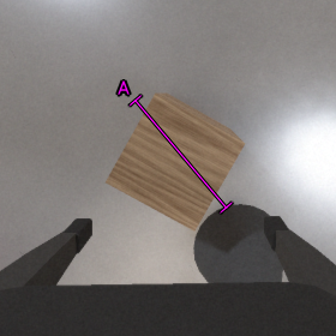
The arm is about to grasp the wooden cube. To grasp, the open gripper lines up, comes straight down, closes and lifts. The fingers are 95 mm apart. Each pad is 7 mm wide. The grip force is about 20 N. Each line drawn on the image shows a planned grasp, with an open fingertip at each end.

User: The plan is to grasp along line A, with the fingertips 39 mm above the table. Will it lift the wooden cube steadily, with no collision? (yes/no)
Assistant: yes
